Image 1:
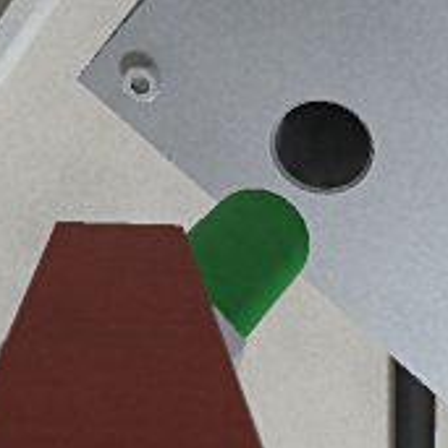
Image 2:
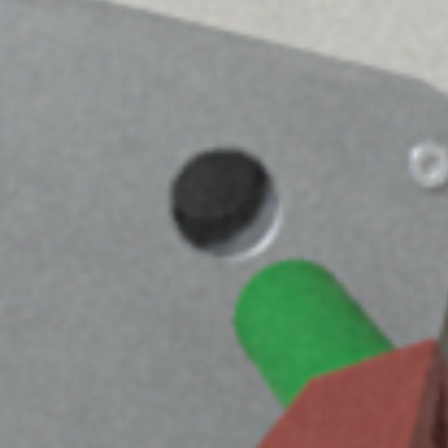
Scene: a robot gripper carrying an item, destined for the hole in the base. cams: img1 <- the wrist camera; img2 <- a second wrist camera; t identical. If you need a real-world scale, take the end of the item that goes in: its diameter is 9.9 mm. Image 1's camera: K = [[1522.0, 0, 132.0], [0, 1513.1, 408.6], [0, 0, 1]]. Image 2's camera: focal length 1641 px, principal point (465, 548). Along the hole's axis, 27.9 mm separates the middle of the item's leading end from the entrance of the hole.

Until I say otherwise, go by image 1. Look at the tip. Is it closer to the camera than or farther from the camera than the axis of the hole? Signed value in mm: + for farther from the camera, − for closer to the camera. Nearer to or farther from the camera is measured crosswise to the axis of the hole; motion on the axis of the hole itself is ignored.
-4

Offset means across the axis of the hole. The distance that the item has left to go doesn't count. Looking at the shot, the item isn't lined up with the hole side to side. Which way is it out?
Left

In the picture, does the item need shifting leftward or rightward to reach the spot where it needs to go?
It needs shifting rightward.

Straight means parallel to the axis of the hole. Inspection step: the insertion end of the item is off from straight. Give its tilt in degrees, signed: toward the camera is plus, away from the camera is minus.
-9°

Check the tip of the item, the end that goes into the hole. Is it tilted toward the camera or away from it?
Away from it

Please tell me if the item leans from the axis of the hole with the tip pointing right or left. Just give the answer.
right

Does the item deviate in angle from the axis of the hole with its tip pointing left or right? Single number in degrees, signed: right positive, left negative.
8
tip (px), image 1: (257, 240)
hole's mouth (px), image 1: (321, 147)
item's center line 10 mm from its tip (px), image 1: (223, 276)
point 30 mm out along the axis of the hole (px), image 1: (254, 293)
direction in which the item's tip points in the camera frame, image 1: [0.37, -0.41, 0.84]
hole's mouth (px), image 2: (225, 204)
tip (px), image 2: (290, 315)
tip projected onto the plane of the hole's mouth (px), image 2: (249, 243)
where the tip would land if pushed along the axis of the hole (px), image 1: (319, 109)

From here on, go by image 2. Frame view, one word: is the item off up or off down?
down

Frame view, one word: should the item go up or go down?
up
